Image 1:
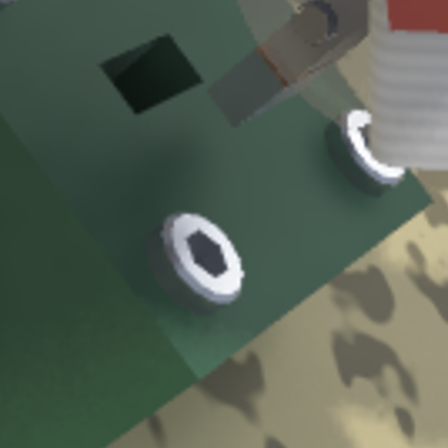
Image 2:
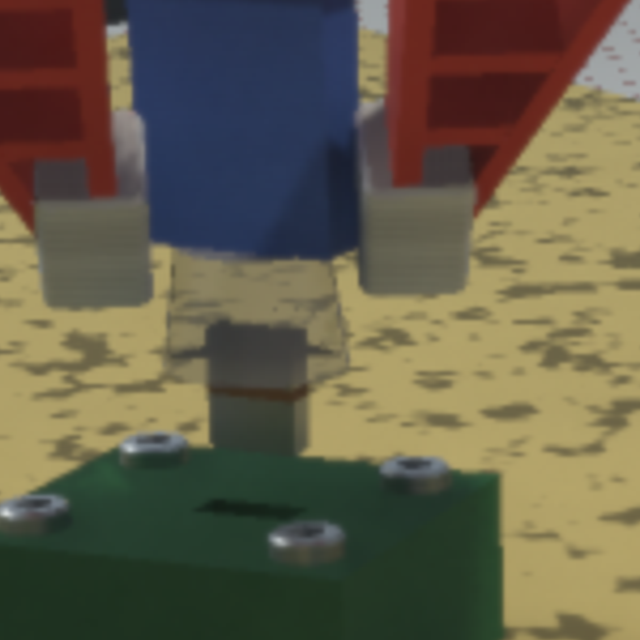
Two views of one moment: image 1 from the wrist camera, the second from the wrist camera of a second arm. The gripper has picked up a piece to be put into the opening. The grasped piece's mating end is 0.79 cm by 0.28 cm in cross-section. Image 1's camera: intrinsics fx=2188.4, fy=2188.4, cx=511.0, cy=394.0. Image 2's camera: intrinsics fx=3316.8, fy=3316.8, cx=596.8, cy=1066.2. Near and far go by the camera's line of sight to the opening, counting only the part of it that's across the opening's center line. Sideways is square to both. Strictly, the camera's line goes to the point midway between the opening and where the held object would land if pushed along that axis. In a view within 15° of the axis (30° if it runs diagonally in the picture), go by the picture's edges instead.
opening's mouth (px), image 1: [152, 73]
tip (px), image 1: [249, 94]
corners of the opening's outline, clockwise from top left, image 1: [98, 64], [168, 32], [204, 81], [136, 116]
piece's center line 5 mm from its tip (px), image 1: [304, 48]
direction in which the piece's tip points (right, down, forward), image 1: [-0.72, 0.48, 0.50]
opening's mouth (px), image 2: [250, 509]
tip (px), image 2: [260, 447]
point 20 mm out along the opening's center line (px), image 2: [235, 266]
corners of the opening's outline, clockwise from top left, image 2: [192, 511], [213, 499], [308, 508], [288, 520]
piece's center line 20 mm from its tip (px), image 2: [250, 206]
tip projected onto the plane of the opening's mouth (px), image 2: [262, 494]
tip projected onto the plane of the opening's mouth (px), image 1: [205, 129]

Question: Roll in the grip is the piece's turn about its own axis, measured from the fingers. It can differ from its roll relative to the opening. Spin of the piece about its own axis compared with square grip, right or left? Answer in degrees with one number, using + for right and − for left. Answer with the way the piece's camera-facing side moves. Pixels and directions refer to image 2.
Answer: -29.5

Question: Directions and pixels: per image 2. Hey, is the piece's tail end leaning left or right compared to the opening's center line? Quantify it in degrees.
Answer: 1.0° right

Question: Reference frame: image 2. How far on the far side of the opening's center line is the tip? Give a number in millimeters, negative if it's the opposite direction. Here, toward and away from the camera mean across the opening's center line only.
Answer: 4.5

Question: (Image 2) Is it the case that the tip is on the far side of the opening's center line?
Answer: yes

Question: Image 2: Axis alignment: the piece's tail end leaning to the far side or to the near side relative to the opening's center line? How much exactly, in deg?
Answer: 1.0° to the near side
